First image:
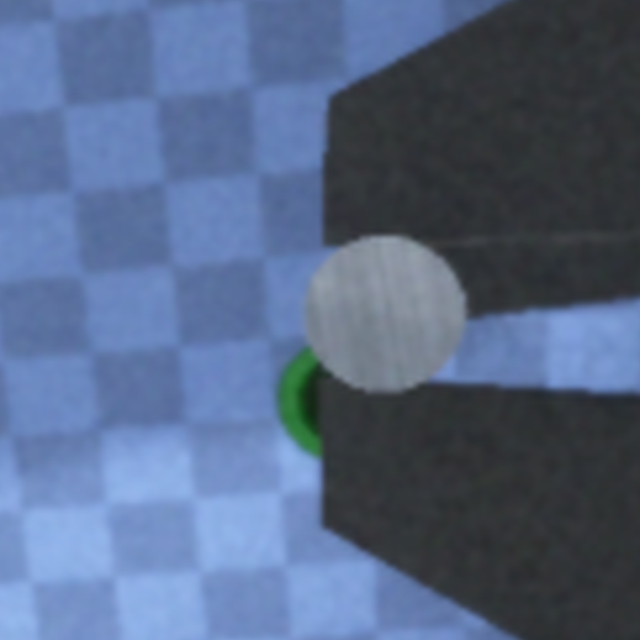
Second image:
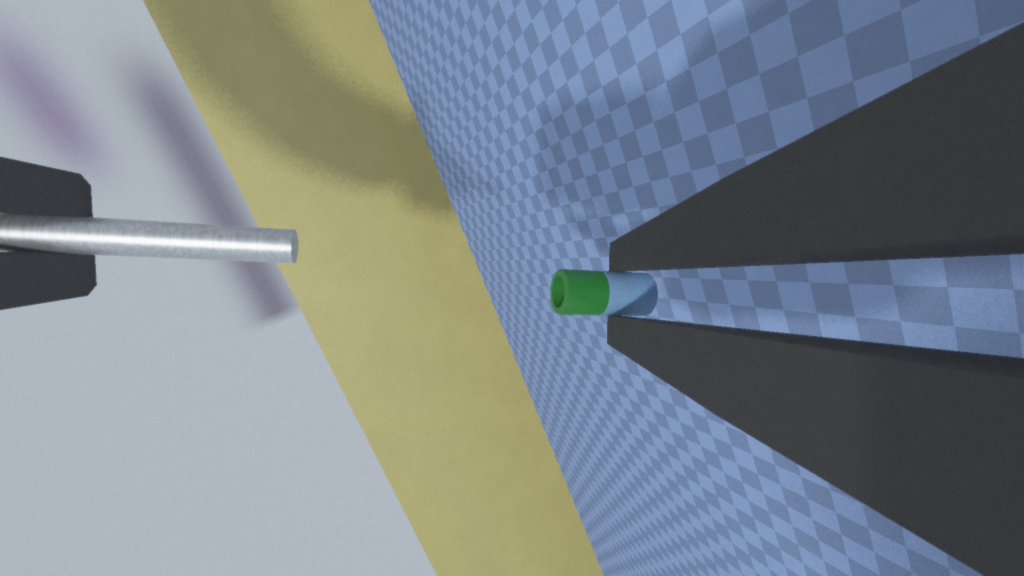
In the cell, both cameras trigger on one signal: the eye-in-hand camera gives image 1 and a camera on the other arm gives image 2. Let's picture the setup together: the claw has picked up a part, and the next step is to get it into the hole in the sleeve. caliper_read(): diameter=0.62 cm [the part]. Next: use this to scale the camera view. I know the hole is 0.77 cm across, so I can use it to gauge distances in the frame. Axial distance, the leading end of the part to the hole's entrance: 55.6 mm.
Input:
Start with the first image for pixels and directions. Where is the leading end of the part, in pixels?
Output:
[412, 310]
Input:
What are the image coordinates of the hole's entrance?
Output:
[341, 400]
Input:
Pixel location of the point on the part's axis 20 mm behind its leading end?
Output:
[403, 311]
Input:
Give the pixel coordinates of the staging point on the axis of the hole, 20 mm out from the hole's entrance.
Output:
[327, 411]
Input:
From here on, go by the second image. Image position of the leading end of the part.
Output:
[294, 246]
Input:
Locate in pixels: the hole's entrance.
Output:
[557, 291]
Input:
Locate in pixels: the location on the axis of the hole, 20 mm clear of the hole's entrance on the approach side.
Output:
[475, 289]
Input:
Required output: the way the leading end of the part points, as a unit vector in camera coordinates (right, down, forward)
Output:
[0.96, 0.03, 0.27]
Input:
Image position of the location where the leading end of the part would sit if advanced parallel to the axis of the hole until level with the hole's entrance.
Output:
[572, 261]
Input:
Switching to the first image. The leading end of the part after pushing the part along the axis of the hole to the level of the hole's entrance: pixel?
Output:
[429, 309]
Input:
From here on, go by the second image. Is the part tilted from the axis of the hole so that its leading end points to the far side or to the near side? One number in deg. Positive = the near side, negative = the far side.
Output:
0
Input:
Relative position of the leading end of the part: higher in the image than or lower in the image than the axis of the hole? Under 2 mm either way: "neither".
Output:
Higher
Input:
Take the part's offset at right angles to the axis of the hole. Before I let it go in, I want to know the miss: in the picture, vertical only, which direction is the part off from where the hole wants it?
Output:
Up
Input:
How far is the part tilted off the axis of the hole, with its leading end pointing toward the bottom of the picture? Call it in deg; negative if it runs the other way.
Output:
0
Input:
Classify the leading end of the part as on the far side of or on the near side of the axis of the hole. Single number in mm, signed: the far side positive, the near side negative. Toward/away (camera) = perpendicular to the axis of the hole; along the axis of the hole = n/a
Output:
-8
